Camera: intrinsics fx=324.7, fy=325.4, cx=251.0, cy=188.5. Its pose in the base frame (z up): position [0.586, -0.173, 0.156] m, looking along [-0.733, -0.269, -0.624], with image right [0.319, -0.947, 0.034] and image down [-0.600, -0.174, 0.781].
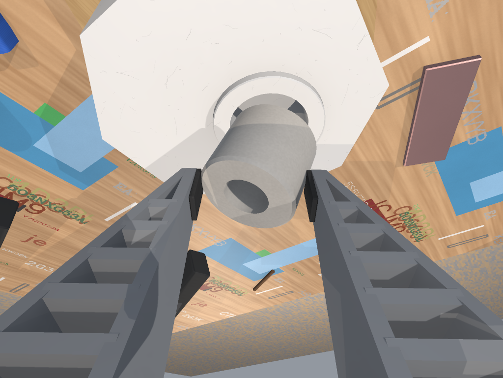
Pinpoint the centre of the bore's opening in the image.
(269, 126)
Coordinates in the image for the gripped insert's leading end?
(273, 142)
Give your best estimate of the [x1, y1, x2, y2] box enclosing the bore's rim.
[230, 93, 308, 154]
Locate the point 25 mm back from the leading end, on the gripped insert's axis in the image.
(246, 195)
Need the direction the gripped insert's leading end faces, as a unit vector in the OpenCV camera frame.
[0.35, -0.70, 0.62]
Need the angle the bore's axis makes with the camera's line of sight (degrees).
41°
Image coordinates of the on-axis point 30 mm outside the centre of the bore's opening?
(275, 187)
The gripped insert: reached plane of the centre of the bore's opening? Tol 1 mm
no
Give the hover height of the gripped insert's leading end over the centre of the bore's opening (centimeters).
1.65 cm
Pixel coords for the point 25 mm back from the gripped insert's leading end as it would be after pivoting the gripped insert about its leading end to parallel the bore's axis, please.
(279, 202)
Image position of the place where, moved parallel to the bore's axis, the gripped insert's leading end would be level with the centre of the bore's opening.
(269, 111)
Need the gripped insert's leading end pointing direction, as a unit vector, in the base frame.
[0.08, -0.38, -0.92]
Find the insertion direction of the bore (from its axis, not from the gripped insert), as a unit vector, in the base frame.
[0.00, 0.00, -1.00]
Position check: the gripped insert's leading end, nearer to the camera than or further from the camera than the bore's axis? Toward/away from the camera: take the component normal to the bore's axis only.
nearer
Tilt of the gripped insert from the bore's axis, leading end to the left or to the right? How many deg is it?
right, 22°
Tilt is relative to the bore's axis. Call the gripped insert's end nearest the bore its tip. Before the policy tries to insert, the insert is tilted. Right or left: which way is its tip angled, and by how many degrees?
Right, 22 degrees
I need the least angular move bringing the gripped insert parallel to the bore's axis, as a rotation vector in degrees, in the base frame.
[22, 4, 0]
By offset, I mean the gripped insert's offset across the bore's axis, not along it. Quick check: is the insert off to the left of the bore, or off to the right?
It's off to the right.
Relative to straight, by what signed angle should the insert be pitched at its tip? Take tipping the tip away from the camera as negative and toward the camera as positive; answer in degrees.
+6°
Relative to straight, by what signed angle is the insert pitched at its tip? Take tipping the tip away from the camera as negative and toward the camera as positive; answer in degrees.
-6°
